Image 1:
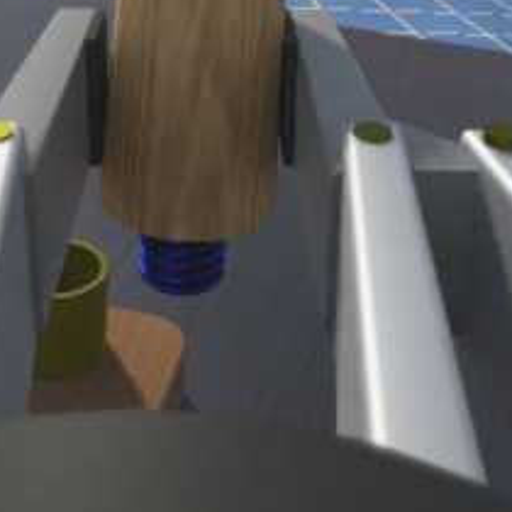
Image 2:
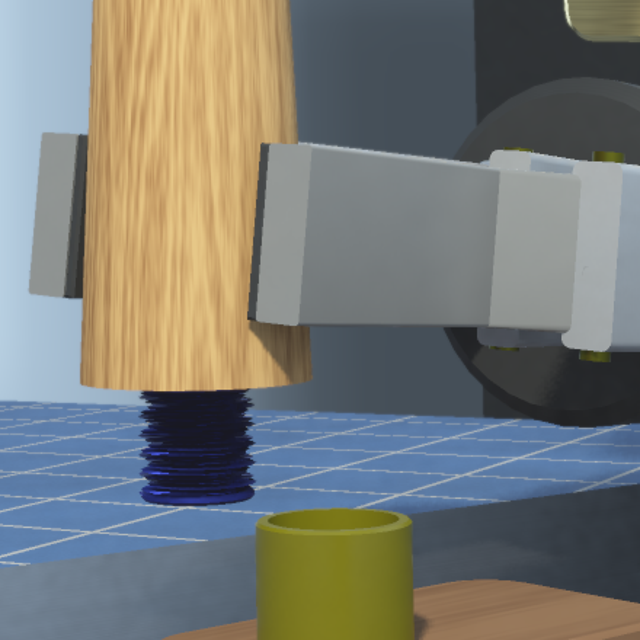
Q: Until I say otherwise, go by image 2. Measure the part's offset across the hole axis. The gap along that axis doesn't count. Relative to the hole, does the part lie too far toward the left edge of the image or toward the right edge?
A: It lies too far toward the left edge.

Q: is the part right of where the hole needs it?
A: no

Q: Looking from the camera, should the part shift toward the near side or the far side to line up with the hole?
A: Near side

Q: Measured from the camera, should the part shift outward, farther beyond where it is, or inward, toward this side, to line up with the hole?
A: Inward

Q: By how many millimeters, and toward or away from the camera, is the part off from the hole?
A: 14.8 mm away from the camera.
